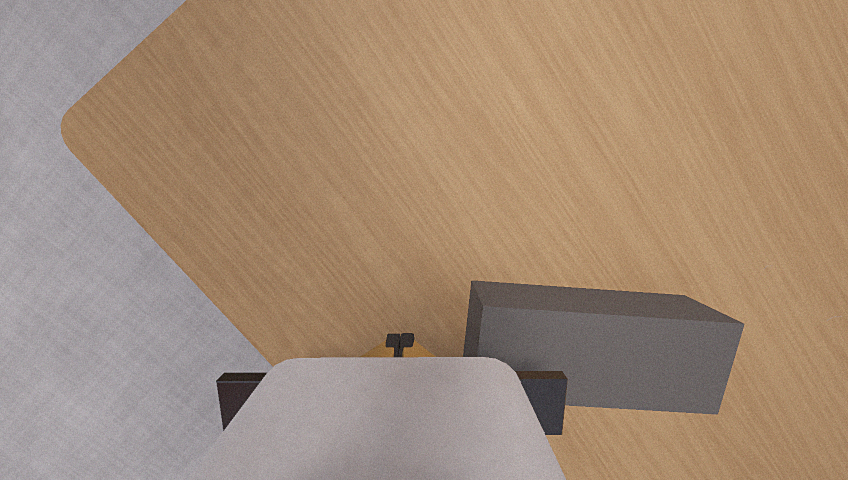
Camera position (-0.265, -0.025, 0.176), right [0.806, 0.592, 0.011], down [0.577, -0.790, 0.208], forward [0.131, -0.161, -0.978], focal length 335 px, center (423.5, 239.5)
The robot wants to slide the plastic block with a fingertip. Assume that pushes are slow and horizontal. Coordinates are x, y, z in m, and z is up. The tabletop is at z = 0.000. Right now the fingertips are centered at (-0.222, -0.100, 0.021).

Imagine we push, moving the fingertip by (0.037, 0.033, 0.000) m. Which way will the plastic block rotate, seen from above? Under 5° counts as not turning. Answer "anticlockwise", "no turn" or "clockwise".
no turn
